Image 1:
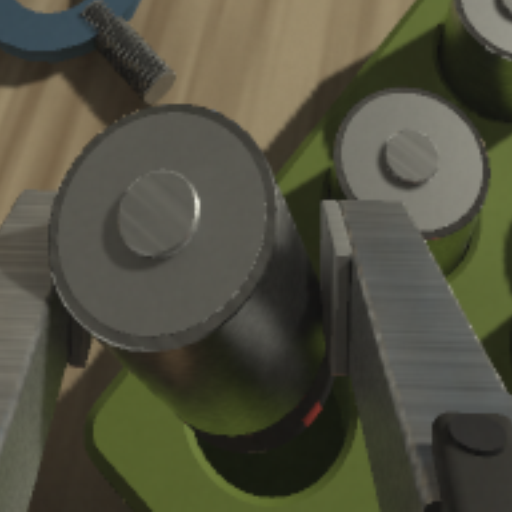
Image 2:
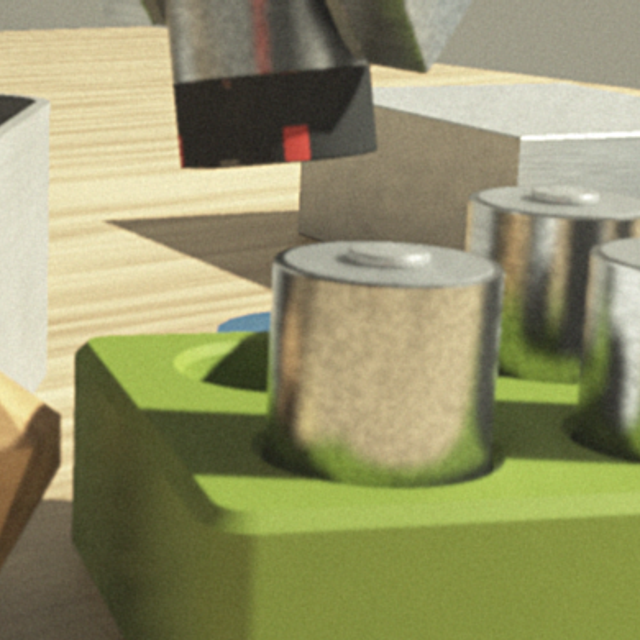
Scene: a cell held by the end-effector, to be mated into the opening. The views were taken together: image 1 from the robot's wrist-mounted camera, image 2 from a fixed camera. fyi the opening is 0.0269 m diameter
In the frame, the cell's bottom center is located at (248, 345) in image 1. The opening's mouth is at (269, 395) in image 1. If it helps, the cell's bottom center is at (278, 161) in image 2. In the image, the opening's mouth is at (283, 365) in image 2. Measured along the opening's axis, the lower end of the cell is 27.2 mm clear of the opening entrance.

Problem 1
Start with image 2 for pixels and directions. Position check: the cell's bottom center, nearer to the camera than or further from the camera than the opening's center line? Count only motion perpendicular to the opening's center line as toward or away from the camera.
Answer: further

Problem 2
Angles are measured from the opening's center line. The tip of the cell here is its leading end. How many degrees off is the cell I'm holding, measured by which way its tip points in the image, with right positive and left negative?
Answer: 7°

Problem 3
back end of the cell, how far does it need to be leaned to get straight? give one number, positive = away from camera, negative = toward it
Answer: -6°

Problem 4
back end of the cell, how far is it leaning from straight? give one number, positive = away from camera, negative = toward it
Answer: +6°
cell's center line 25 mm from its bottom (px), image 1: (210, 289)
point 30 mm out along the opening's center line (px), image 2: (293, 142)
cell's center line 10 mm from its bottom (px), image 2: (272, 84)
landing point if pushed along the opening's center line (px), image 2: (270, 361)
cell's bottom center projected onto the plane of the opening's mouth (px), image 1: (253, 389)

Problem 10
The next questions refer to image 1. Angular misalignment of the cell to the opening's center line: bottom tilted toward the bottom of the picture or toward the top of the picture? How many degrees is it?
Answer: 1° down
